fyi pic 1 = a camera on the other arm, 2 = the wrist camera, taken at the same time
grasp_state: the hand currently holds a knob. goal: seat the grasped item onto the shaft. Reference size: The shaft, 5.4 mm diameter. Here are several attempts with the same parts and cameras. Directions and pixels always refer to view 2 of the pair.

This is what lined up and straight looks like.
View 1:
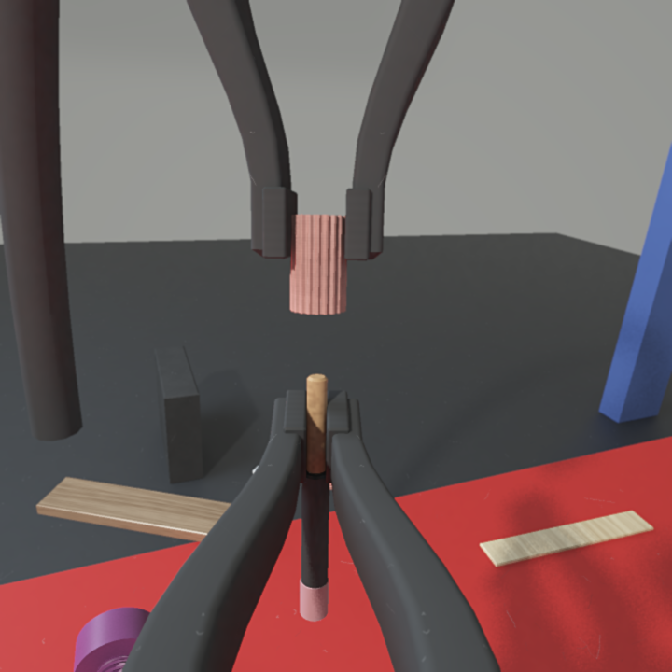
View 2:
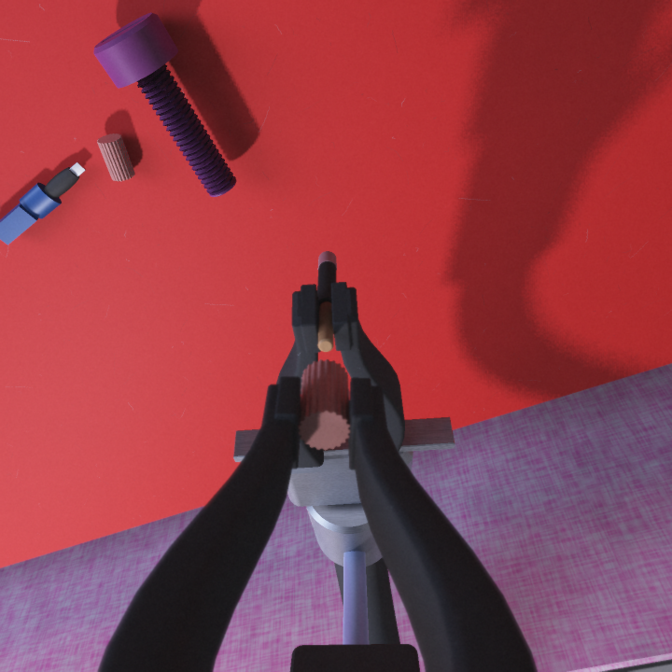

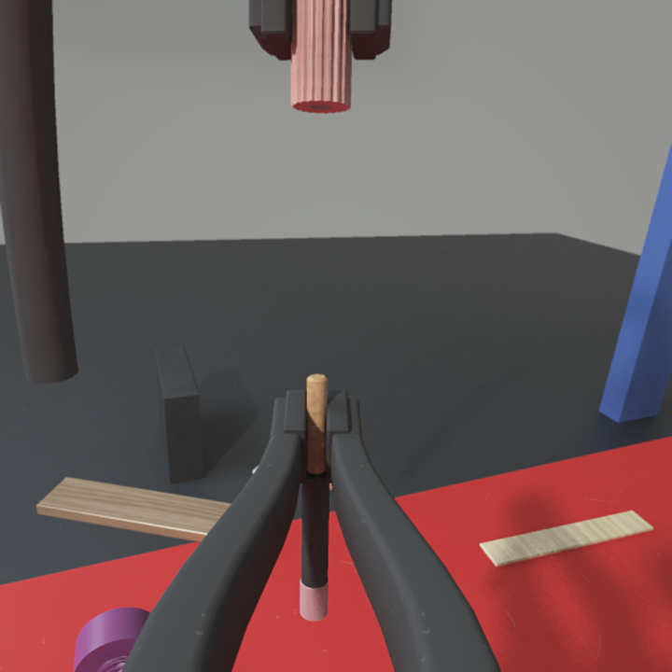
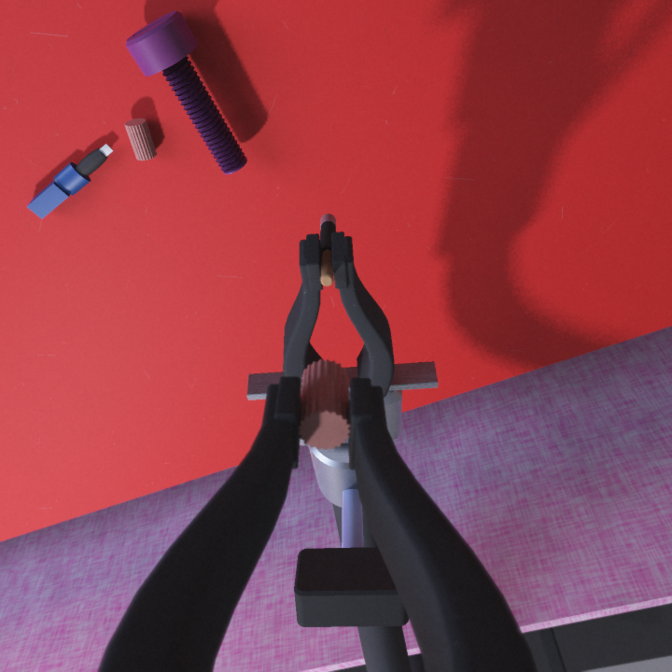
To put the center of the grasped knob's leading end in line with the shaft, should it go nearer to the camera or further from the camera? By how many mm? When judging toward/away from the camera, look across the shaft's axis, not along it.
0.0 mm
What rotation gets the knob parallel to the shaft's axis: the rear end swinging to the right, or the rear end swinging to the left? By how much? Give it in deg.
0.0 degrees
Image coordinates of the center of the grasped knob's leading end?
(325, 378)

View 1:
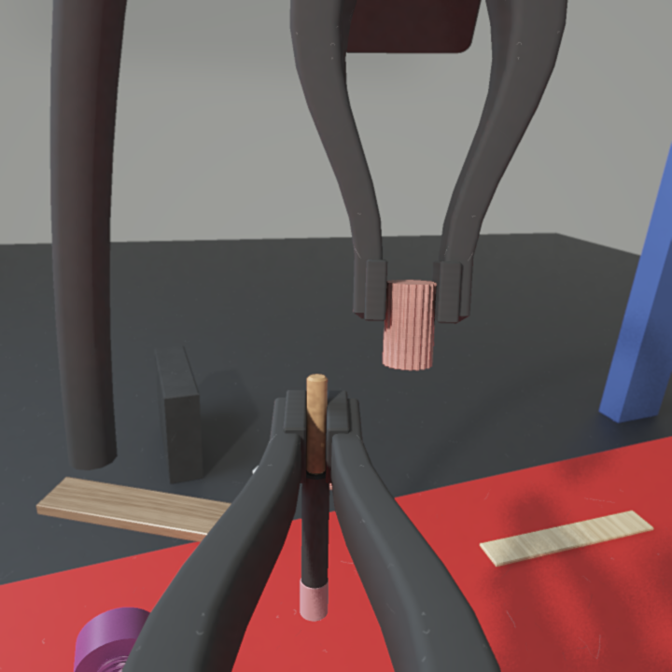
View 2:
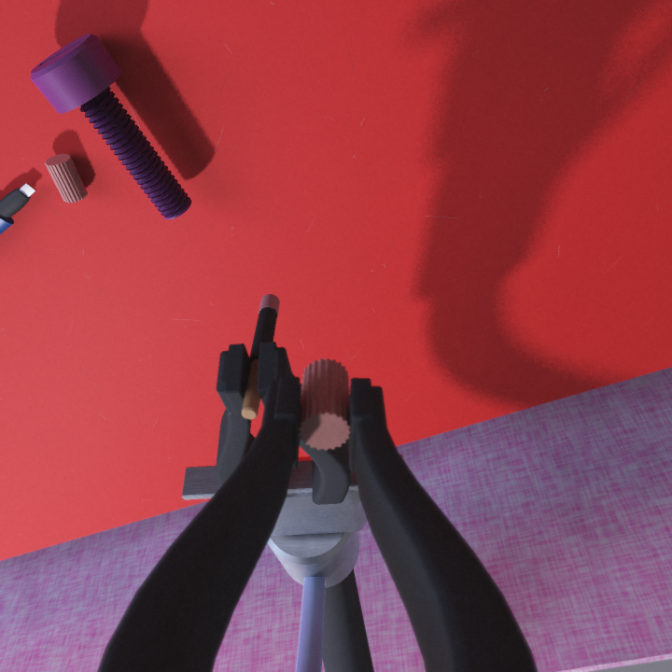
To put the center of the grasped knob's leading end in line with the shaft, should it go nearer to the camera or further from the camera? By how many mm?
Further, 19.5 mm
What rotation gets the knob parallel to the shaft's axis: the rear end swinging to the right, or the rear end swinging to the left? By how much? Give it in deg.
Right, 0.1 degrees
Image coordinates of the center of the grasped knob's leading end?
(325, 376)

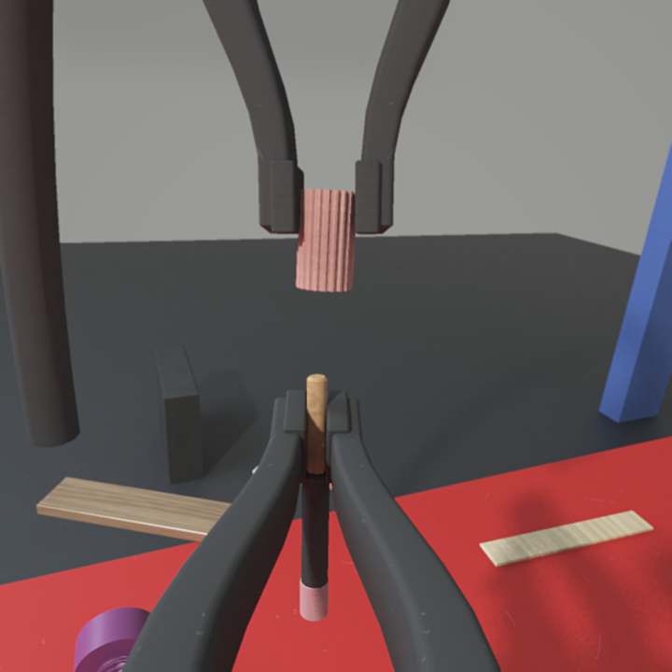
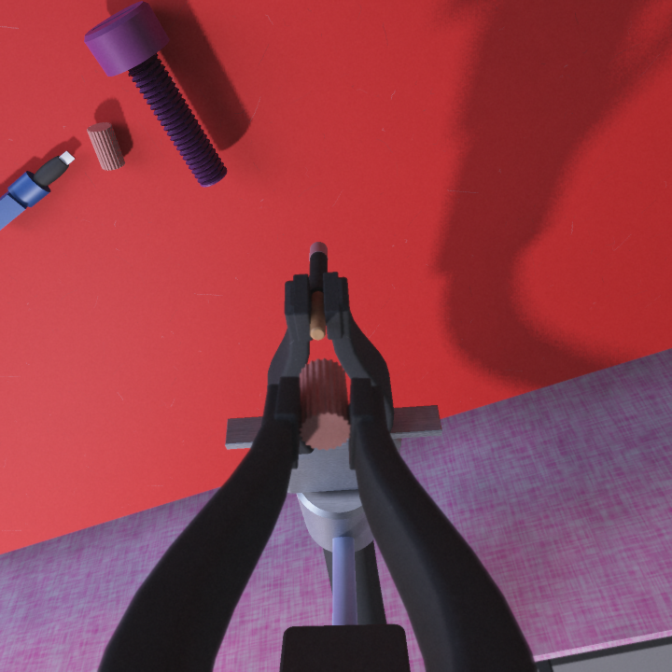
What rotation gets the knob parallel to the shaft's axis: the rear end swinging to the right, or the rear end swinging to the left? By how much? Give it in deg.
Left, 1.8 degrees
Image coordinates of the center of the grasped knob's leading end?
(322, 376)

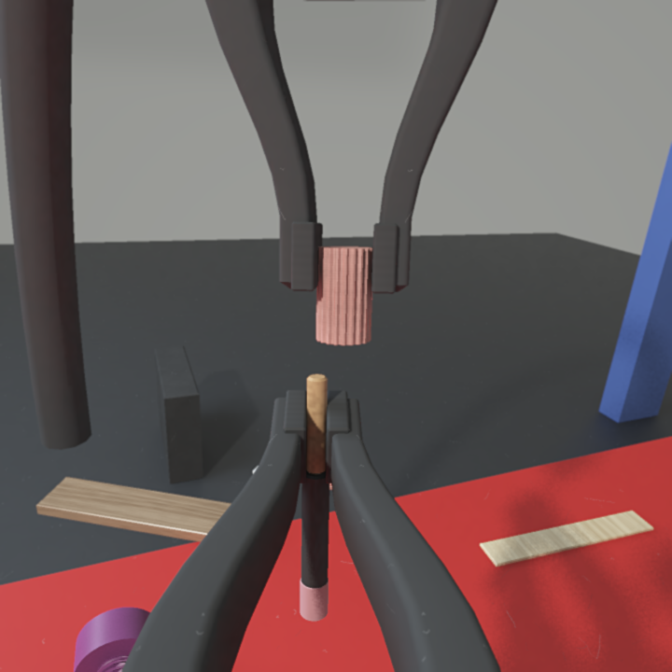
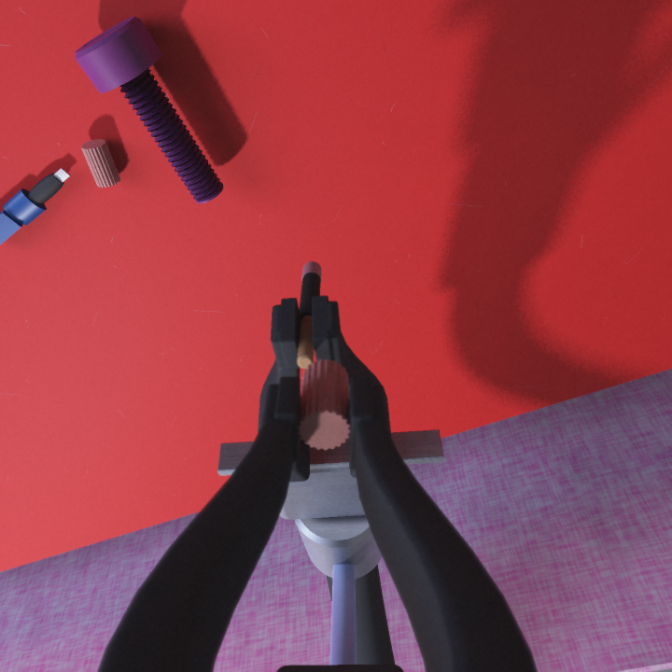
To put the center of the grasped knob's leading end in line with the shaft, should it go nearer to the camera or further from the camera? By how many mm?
Further, 1.8 mm
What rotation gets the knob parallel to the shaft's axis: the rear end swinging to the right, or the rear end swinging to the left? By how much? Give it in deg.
0.0 degrees
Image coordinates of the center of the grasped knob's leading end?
(325, 378)
